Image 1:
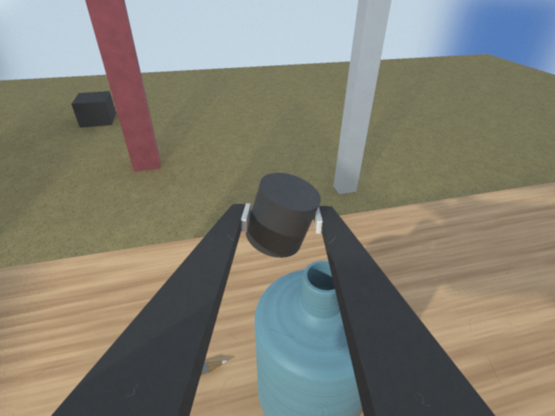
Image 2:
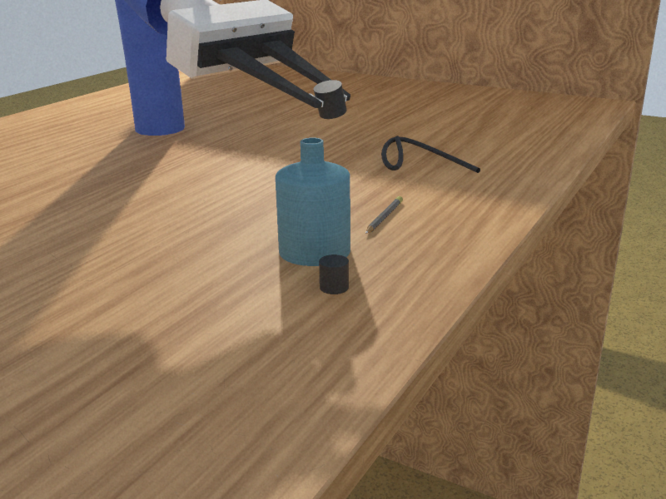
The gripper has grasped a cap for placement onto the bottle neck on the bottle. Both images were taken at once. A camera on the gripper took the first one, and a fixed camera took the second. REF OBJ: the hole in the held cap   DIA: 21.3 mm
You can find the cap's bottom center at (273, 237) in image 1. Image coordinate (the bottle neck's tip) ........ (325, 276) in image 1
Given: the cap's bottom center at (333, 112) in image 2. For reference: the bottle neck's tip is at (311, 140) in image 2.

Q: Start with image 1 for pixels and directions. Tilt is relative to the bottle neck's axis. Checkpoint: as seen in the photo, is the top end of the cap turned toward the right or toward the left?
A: right
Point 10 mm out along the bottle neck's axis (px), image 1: (327, 261)
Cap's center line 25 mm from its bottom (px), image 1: (290, 191)
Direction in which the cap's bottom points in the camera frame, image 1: [-0.28, 0.77, 0.57]
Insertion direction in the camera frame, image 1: [-0.01, 0.80, 0.60]
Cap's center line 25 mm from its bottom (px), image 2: (327, 87)
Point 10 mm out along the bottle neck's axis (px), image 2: (311, 129)
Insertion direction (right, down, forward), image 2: [0.01, 0.91, 0.42]
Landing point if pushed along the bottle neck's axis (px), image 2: (333, 135)
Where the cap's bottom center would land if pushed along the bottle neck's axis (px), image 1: (273, 270)
